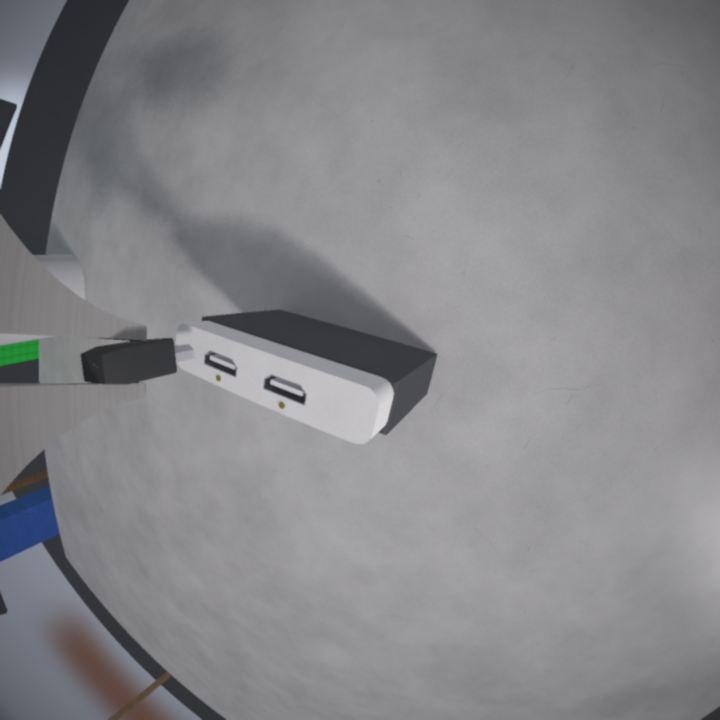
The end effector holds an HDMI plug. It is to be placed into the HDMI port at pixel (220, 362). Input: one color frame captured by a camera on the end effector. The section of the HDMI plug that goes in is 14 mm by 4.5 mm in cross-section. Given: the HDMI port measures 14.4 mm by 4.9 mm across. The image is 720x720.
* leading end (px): (180, 351)
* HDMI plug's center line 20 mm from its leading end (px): (129, 360)
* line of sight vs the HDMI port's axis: 46.1°
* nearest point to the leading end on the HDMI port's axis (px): (203, 366)
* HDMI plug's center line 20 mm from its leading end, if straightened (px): (129, 361)
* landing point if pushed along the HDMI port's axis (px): (197, 348)
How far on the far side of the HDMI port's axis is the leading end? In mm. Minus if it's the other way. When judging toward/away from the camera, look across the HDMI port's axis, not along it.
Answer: 9.5
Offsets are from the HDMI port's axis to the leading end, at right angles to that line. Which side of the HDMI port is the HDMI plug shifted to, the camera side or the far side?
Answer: The far side, 9.5 mm.
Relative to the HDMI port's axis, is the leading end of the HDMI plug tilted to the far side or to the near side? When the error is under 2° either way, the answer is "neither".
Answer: neither
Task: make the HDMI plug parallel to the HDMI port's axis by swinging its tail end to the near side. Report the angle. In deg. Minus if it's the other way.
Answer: 0.5
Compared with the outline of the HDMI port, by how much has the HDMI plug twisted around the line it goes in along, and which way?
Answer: Anticlockwise, 16.1°.
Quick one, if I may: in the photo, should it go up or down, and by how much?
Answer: Down, 6.2 mm
